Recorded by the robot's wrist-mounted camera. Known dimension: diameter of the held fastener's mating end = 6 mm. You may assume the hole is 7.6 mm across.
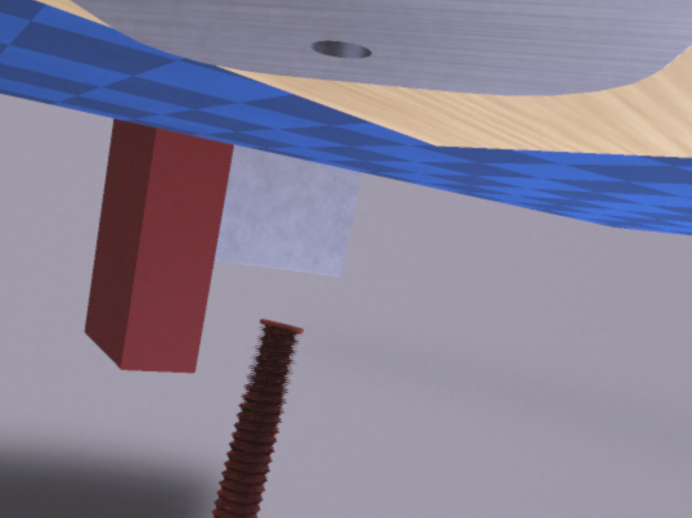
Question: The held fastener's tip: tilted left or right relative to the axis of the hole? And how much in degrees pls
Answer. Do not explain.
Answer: Right, 3°

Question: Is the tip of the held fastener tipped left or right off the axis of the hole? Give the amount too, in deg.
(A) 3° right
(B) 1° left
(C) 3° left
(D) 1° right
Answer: A

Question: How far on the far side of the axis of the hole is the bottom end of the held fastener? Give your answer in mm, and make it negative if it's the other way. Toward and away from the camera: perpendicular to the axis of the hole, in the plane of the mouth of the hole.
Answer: -4.0

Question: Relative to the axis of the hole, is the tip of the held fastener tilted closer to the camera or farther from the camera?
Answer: Farther

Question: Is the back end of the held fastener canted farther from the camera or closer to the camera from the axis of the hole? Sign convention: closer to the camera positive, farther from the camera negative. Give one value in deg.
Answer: 11
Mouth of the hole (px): (340, 50)
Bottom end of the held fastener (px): (282, 323)
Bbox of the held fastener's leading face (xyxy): [260, 318, 304, 329]
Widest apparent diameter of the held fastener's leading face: 46 px
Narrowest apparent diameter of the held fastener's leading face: 1 px
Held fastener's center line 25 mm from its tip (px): (234, 515)
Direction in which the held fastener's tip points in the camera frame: [0.24, -0.97, 0.00]
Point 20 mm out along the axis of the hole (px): (309, 212)
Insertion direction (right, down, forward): [0.16, -0.97, -0.18]
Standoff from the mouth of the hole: 34.3 mm
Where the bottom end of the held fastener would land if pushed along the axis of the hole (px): (337, 40)
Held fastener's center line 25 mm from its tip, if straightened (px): (247, 505)
